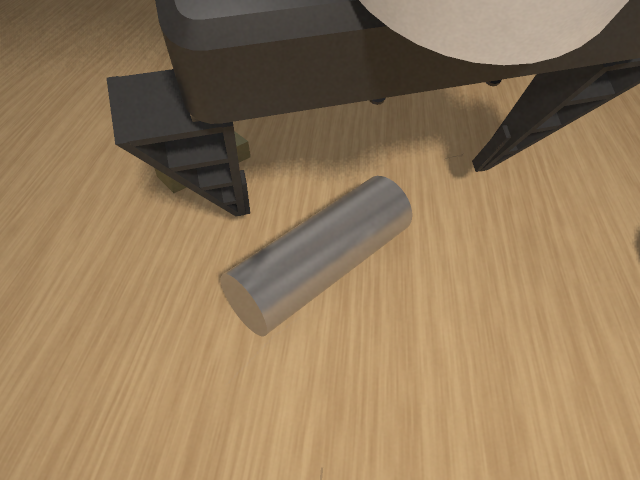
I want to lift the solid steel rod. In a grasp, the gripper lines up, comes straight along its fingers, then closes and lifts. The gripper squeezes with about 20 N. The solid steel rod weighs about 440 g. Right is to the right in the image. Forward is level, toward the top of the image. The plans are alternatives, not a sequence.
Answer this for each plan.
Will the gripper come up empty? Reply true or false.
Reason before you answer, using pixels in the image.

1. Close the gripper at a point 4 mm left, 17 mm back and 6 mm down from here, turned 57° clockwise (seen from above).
Open fingertips: (275, 173) and (463, 280)
Their height above the table: 17 mm
Way in: clear.
The fingers overlap it by 15 mm from their tips.
Width at the pads: 28 mm
Once gripped, the pads press on it about 5° from head-on.
Weight: about 440 g
Center of mass: (322, 249)
The pads can hold that.
Answer: false

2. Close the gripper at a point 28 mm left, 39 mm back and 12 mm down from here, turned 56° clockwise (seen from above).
Open fingertips: (223, 212) and (409, 336)
Their height above the table: 11 mm
Way in: clear.
The fingers overlap it by 22 mm from their tips.
Width at the pads: 28 mm
Once gripped, the pads press on it about 5° from head-on.
Weight: about 440 g
Center of mass: (322, 249)
The pads can hold that.
Answer: false

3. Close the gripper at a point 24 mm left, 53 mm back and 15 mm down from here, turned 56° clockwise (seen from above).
Open fingertips: (229, 237) and (425, 374)
Their height above the table: 8 mm
Way in: clear.
The fingers overlap it by 26 mm from their tips.
Width at the pads: 28 mm
Once gripped, the pads press on it head-on.
Weight: about 440 g
Center of mass: (322, 249)
The pads can hold that.
Answer: false

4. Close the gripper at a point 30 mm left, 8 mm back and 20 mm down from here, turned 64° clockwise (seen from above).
Open fingertips: (239, 181) and (382, 296)
Their height above the table: 3 mm
Way in: clear.
The fingers overlap it by 32 mm from their tips.
Width at the pads: 28 mm
Once gripped, the pads press on it head-on.
Weight: about 440 g
Center of mass: (322, 249)
The pads can hold that.
Answer: false

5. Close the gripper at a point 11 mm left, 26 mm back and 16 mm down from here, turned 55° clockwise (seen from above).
Open fingertips: (259, 203) and (448, 314)
Their height above the table: 7 mm
Way in: clear.
The fingers overlap it by 27 mm from their tips.
Width at the pads: 29 mm
Once gripped, the pads press on it about 5° from head-on.
Weight: about 440 g
Center of mass: (322, 249)
The pads can hold that.
Answer: false
